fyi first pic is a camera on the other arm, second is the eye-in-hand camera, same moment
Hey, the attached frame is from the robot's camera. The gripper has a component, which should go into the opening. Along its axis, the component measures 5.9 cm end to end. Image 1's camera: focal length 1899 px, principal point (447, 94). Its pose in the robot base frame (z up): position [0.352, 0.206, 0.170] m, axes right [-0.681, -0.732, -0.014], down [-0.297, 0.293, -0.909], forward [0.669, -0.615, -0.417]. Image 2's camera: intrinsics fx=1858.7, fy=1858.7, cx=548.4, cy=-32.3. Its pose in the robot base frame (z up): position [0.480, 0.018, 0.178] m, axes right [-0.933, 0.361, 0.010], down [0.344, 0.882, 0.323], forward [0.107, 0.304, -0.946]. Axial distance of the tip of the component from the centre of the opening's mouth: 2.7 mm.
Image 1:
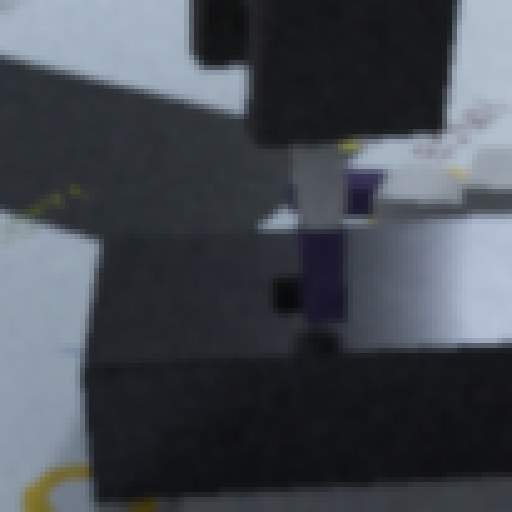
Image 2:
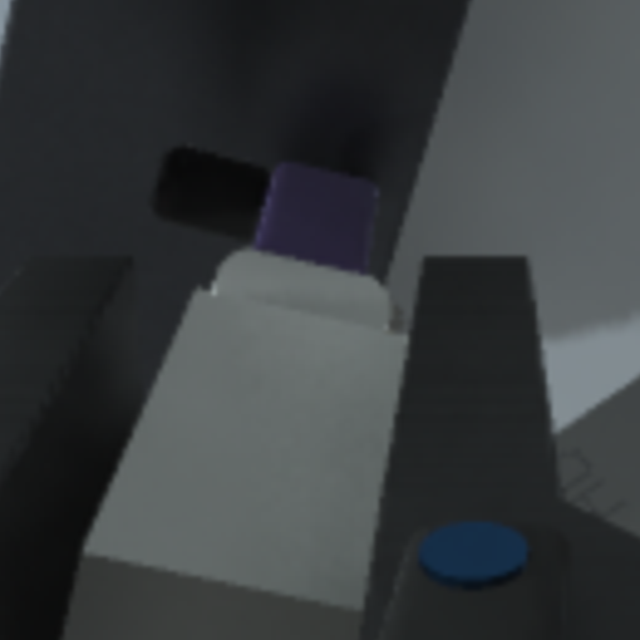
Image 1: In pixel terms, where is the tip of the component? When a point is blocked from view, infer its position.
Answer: (324, 307)

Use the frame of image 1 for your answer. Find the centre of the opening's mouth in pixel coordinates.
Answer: (299, 294)

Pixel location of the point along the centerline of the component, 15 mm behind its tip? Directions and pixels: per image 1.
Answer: (319, 206)

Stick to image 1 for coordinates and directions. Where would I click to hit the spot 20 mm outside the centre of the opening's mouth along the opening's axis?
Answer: (291, 161)

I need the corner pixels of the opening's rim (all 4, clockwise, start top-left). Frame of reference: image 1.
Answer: (273, 277), (323, 274), (325, 311), (273, 314)

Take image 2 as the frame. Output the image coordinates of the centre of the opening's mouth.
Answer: (216, 194)

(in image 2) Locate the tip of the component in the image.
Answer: (321, 200)

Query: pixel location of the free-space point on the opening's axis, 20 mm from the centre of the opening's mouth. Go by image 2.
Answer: (172, 315)

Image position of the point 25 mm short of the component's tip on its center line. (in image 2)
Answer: (288, 363)

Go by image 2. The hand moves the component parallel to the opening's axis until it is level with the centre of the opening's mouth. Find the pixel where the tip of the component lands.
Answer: (325, 185)

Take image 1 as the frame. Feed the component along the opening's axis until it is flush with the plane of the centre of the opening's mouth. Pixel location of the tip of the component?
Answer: (325, 325)

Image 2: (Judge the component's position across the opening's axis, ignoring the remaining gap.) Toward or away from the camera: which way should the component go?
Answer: Away from the camera

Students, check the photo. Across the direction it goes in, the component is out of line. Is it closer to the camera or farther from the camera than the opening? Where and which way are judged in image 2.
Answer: Closer

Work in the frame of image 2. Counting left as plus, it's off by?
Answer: -8.3 mm

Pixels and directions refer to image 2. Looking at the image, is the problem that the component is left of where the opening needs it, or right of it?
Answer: It's right of it.

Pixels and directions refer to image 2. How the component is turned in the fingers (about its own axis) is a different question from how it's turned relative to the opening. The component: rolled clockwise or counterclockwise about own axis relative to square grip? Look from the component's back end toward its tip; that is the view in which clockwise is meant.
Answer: Clockwise

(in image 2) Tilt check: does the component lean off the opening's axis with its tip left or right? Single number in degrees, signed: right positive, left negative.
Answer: -1
